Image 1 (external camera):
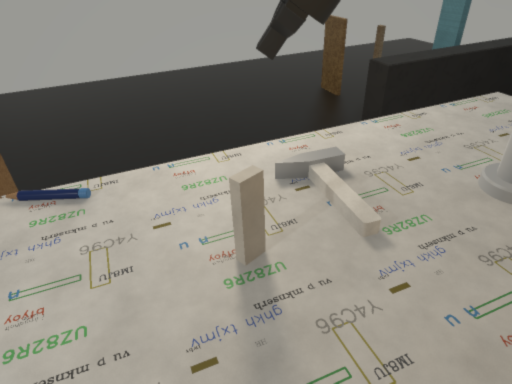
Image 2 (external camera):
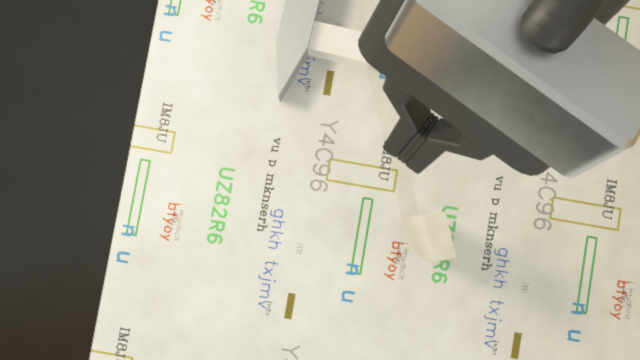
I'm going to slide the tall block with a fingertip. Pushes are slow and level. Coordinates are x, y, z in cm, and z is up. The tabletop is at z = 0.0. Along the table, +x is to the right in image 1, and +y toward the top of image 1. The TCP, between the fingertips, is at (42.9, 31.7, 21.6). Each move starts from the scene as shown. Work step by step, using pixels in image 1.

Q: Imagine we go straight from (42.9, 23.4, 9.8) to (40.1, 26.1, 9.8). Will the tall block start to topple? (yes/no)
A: Center of mass: (248, 217)
Path: (269, 197) to (241, 182)
The push is 9.8 cm up, and the edge of the base is 0.8 cm past the center of mass.
Tipping takes table friction over about 0.1, and most tables have more.
Answer: yes

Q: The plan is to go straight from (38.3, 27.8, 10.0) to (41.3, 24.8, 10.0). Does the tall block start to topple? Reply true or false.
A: Center of mass: (248, 217)
Path: (225, 173) to (253, 187)
The push is 10.0 cm up, and the edge of the base is 0.8 cm past the center of mass.
Tipping takes table friction over about 0.1, and most tables have more.
Answer: true

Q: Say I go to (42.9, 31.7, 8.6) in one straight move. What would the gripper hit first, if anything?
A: Path of the gripper's tip: (265, 51) to (267, 165)
Height above the table: 21.6 cm to 8.6 cm
Nothing is in the way.
Answer: Nothing
